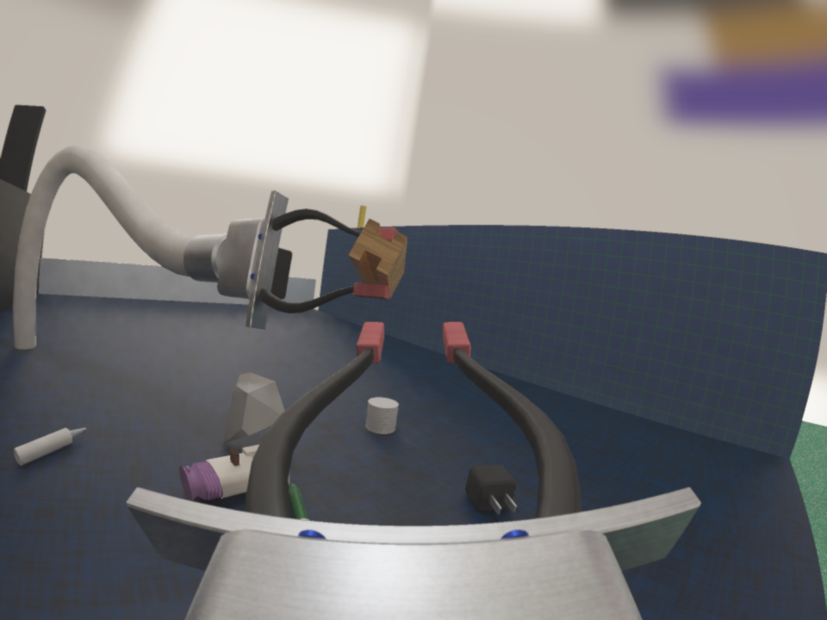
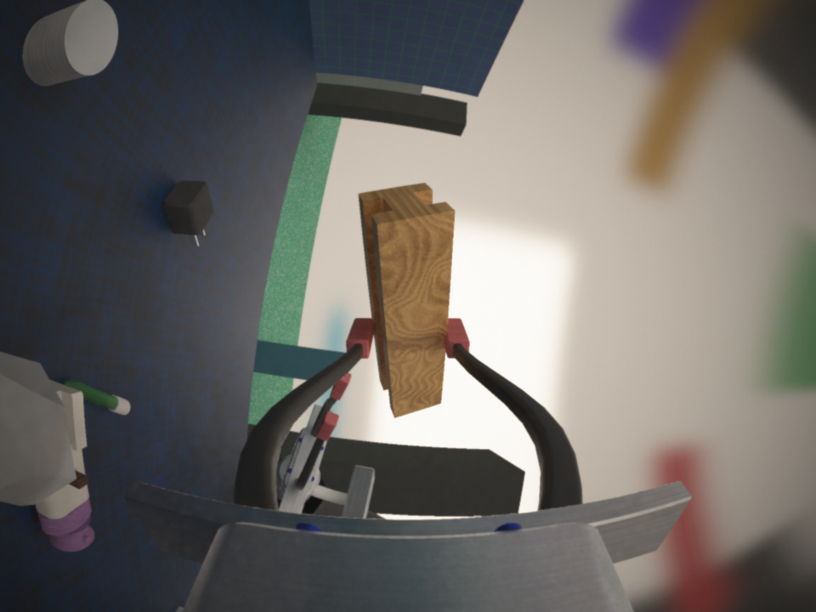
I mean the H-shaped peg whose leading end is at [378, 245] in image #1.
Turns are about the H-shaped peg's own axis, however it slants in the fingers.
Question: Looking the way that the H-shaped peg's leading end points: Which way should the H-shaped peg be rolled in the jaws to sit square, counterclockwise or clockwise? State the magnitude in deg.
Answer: clockwise, 20°
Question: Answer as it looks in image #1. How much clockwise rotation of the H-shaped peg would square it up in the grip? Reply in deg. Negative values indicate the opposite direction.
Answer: -20
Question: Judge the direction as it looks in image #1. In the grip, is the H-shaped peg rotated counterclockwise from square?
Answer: no
